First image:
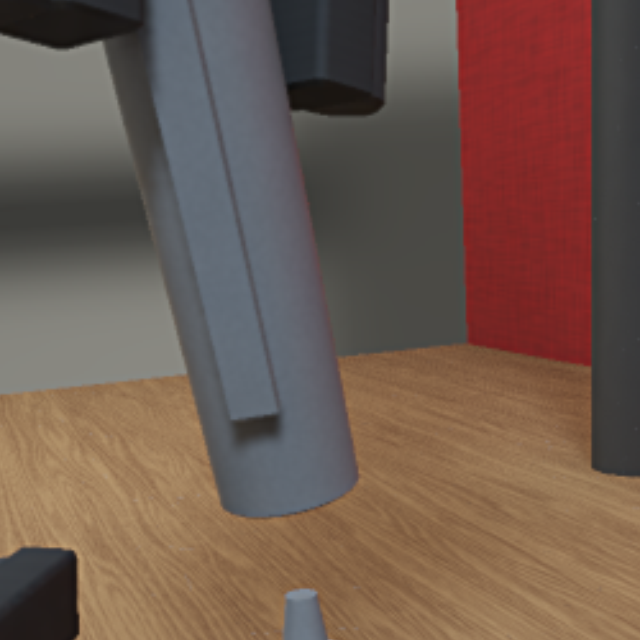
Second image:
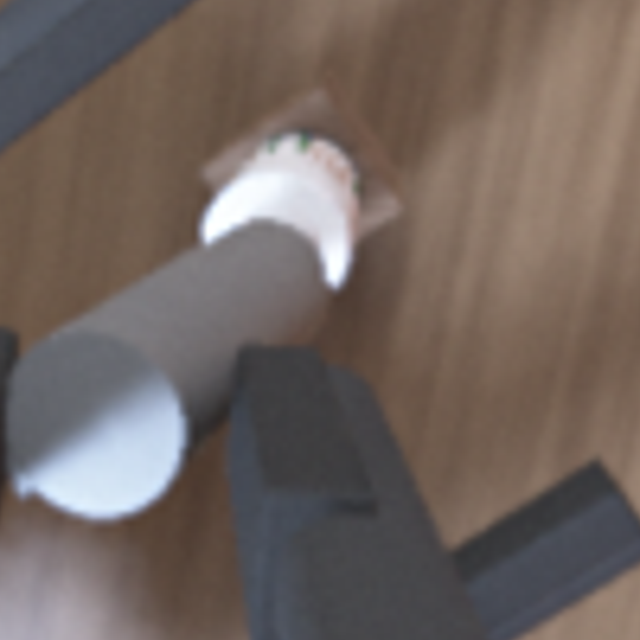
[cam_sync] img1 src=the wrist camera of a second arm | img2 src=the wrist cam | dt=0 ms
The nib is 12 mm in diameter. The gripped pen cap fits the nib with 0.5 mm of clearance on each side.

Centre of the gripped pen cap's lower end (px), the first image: (290, 490)
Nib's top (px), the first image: (301, 594)
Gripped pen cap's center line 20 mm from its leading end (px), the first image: (250, 311)
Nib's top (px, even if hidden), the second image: (261, 276)
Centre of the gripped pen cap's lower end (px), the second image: (264, 285)
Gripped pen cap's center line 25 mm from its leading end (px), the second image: (202, 335)
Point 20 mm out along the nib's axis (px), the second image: (244, 315)
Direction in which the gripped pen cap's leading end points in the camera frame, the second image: [0.33, -0.26, 0.91]
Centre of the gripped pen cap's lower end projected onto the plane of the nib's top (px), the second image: (273, 264)
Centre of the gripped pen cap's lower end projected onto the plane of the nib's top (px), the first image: (299, 588)
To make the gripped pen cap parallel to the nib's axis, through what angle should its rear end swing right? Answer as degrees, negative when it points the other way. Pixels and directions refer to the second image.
9.3
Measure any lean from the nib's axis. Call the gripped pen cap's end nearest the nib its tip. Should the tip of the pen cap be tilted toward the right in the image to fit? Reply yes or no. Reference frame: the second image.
no
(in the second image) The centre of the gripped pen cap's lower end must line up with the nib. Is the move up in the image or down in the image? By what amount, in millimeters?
Down, 1.6 mm
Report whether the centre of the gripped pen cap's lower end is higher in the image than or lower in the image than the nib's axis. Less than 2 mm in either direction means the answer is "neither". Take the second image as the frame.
neither
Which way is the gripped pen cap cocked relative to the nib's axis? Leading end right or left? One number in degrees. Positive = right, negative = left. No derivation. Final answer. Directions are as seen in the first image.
6.8
